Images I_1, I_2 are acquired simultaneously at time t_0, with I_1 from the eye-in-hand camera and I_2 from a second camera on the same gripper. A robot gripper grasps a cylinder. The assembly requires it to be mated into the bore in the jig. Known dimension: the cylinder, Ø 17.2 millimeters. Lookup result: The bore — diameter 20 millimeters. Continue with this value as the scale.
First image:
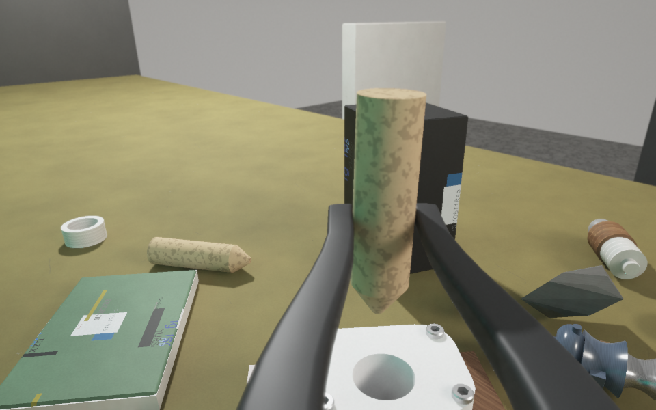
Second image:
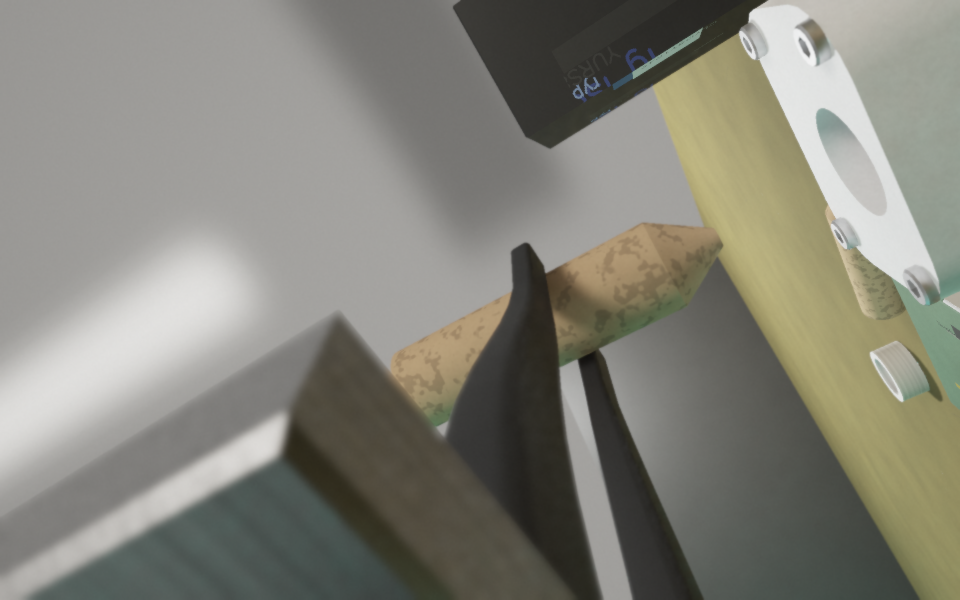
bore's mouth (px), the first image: (383, 375)
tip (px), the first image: (377, 310)
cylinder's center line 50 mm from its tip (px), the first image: (387, 151)
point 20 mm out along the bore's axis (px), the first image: (385, 324)
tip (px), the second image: (718, 236)
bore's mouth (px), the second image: (849, 162)
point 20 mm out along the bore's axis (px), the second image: (732, 224)
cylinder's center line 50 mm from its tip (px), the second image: (478, 357)
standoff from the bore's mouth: 22.7 mm
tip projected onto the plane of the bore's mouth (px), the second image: (846, 169)
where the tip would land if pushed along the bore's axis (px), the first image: (375, 368)

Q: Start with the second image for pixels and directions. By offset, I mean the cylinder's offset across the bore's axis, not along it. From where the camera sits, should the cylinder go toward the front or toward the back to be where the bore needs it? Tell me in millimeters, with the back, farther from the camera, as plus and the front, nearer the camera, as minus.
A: -3.8 mm

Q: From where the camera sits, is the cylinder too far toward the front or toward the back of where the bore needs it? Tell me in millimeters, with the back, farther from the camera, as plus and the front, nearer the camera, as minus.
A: +3.8 mm

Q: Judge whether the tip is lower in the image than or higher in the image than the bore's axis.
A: lower

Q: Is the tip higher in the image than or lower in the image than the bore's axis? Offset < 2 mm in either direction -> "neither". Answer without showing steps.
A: neither

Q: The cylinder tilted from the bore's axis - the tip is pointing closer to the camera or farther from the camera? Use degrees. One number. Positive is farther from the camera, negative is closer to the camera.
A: 1

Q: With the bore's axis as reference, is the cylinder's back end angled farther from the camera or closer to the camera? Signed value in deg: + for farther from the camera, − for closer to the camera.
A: -1

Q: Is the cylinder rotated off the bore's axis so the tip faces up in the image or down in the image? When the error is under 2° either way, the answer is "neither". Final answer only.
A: neither

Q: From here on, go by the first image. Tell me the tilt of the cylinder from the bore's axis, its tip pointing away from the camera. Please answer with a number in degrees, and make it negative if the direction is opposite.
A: 0

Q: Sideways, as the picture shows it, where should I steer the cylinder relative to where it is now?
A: Further right
